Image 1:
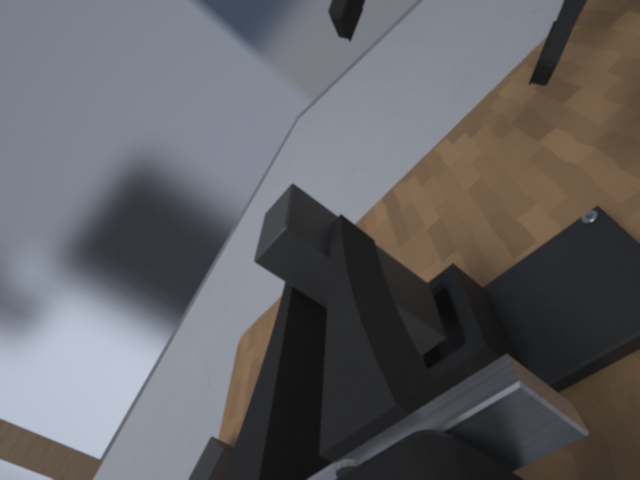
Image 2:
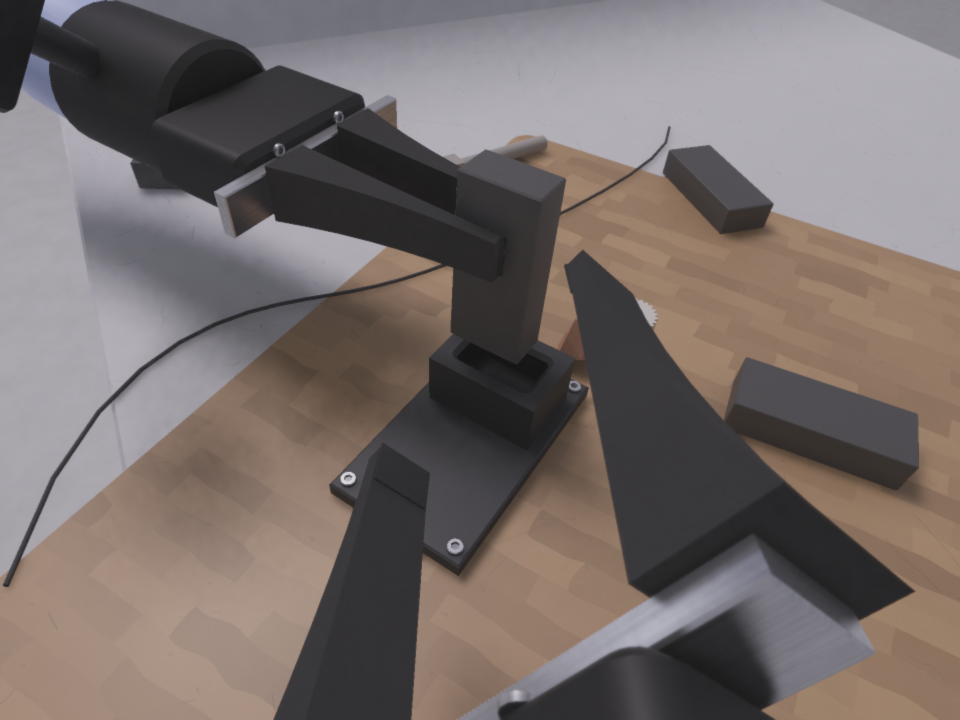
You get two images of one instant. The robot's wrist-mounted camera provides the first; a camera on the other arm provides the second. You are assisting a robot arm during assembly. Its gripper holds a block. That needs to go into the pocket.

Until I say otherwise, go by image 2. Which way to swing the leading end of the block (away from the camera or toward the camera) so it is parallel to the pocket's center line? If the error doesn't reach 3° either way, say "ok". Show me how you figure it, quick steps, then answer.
If it were straight, the block would be seen about 46° from end-on
It's seen about 47° from end-on
Its tail end leans 47 - 46 = 1° away from the camera, so its leading end points toward the camera
So: ok
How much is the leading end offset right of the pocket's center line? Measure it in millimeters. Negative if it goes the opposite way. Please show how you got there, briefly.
Leading end at [493, 337], pocket at [503, 357]
Gap along the axis ≈ 9.3 mm
Pushed straight in, it lands at [492, 352]
Its miss has a component of 11.3 px left
Scale that way ≈ 2.36 px/mm
Offset = 11.3 / 2.36 = 4.8 mm
So: -4.8
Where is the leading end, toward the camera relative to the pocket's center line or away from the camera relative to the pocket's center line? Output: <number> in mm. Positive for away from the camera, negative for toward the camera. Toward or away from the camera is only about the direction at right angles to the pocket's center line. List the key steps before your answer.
Image 2: leading end at [493, 337], pocket at [503, 357]
Image 1: leading end at [421, 321], pocket at [433, 323]
Let g be the gap along the axis, d the offset away from image 2's camera, and s the offset to the right in image 2
s ≈ -4.8 mm
In image 2 it looks 8.2 mm out along the axis: 0.7 g + 0.72 d + 0.01 s = 8.2
In image 1 it looks 2.4 mm across the axis (down is positive): 1.0 d + 0.01 s = 2.4
Solving: g = 9.3 mm, d = 2.4 mm
So: 2.4
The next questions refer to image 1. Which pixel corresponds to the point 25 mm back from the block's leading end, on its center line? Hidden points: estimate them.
[377, 291]
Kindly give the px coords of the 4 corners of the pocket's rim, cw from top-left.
[409, 309], [443, 283], [463, 341], [423, 368]
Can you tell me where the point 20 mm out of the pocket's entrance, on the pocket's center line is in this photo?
[401, 299]
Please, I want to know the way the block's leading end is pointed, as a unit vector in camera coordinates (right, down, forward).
[0.77, 0.54, 0.34]
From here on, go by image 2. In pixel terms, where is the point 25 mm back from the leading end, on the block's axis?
[499, 290]
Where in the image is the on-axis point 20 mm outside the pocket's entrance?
[507, 323]
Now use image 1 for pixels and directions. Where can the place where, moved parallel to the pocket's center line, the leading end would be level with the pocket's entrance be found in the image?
[436, 332]
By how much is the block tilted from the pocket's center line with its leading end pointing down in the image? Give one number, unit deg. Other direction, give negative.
-1
